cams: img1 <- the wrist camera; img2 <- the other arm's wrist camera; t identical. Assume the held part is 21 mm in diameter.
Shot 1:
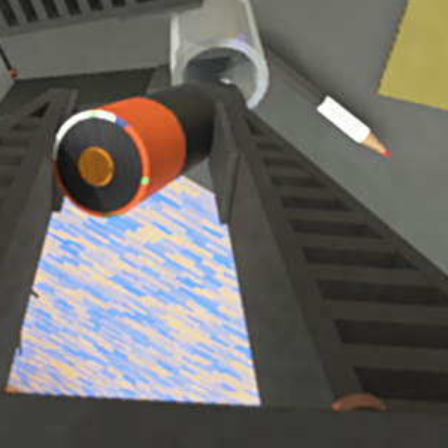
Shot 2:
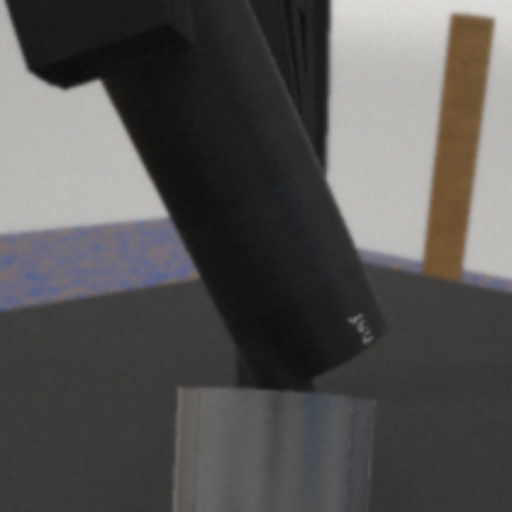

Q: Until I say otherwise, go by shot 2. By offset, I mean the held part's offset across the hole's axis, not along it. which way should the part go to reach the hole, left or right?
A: left
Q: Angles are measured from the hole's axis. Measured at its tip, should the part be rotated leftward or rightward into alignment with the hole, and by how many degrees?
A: Leftward, 29°
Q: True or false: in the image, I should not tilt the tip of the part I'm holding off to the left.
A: False
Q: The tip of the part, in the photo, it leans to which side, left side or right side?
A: right
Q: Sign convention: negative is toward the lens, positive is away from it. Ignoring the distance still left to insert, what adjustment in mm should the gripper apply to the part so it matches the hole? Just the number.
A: 3.4
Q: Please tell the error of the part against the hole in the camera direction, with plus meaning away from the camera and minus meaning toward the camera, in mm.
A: -3.4 mm
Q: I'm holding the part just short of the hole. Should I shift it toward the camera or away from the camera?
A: I should shift it away from the camera.
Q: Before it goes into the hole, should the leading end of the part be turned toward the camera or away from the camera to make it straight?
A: toward
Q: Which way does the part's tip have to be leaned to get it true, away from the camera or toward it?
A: Toward
